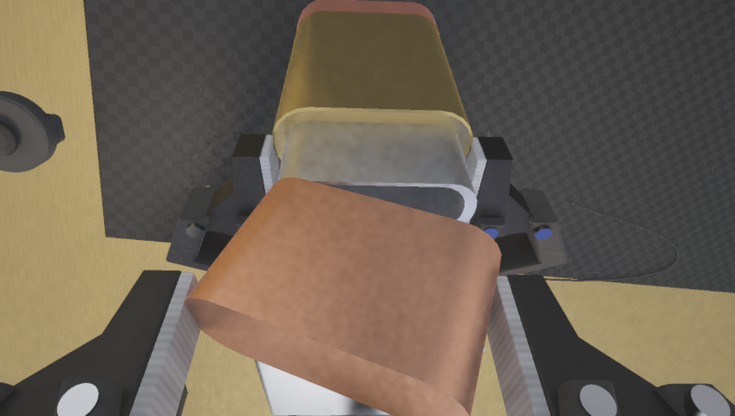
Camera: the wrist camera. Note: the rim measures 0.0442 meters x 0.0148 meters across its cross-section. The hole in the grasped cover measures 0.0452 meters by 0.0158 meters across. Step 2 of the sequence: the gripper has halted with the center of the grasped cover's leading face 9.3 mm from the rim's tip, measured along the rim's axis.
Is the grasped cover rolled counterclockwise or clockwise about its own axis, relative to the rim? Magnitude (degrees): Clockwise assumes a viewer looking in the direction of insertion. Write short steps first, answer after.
Across its leading end, its midline runs from (273, 199) to (498, 264)
Matched to the rim, that would run from (272, 196) to (497, 267)
So it's rolled about 3° counterclockwise
Answer: 3° counterclockwise
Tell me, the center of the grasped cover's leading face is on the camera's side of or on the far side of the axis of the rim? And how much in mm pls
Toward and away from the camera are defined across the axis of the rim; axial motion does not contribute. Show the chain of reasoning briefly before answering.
Leading end at (378, 229), rim at (375, 207)
Gap along the axis ≈ 9.3 mm
Pushed straight on, it lands at (376, 196)
Its miss has a component of 10.8 px towards the camera
Scale that way ≈ 3.27 px/mm
Offset = 10.8 / 3.27 = 3.3 mm
Answer: 3.3 mm to the camera's side
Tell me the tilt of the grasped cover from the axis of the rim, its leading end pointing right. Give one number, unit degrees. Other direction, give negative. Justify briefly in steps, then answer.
Leading end at (378, 229)
20 mm back along its center line: (337, 315)
If it were straight, that would be at (382, 321)
The difference has a component of 45.2 px left
At about 6.05 px/mm, that's 45.2 / 6.05 = 7.5 mm
Its back end leans asin(7.5 / 20) = 22° that way, so its leading end points right
Answer: 22
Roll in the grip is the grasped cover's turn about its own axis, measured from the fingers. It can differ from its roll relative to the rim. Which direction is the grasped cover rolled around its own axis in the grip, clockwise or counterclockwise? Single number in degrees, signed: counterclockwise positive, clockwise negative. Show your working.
Across its leading end, its midline runs from (273, 199) to (498, 264)
Square in the fingers, that would run from (272, 195) to (497, 268)
So it's rolled about 3° counterclockwise
Answer: 3
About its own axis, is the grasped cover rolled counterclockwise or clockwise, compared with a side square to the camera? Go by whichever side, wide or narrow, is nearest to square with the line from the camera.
counterclockwise
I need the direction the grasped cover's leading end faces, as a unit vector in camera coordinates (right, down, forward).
[0.36, -0.68, 0.63]
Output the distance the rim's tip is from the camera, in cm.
9.0 cm
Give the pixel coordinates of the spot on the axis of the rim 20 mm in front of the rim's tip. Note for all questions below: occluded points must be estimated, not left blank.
(379, 284)
